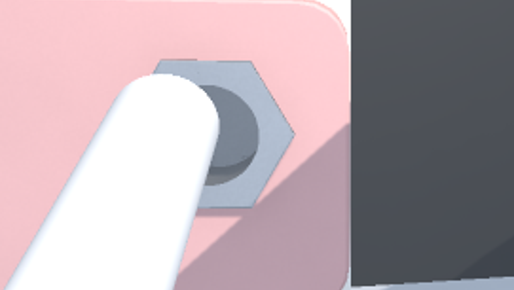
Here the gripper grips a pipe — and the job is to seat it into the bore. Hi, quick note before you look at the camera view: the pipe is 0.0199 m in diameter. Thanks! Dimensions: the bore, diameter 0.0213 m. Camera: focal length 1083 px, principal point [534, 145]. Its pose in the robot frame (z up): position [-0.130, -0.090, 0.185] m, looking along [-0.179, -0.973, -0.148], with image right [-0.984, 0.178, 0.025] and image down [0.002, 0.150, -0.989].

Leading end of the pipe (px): [164, 124]
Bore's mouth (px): [206, 135]
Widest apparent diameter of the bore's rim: 106 px
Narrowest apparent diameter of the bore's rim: 100 px
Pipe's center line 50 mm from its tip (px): [112, 245]
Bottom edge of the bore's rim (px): [209, 185]
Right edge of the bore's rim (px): [259, 134]
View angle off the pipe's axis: 23°
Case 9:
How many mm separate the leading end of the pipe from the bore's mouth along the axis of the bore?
Unclear when looking along the axis: roughly 2 to 26 mm. A look from the side would help.
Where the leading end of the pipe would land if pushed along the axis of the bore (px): [179, 111]
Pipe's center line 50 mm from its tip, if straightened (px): [110, 169]
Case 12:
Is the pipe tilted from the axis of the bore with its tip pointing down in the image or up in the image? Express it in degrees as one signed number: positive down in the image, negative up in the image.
-13
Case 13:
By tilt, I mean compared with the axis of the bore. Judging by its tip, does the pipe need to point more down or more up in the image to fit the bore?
down
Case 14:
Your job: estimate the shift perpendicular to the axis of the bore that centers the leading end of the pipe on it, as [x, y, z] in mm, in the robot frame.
[-5.2, 0.0, -5.0]
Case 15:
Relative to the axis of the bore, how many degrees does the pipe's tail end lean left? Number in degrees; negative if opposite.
1
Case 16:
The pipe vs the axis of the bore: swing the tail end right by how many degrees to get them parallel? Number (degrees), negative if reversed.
1
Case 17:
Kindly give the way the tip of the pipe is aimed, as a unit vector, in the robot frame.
[-0.01, -0.97, 0.23]
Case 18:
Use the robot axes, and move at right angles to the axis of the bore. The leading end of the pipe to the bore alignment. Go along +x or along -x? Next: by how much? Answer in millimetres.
-x, 5.2 mm
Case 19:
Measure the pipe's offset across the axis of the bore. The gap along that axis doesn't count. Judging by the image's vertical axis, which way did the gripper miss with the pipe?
Up
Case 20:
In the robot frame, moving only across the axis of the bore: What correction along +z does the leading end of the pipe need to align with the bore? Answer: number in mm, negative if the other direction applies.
-5.0
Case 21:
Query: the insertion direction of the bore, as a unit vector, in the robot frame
[0.00, -1.00, 0.00]
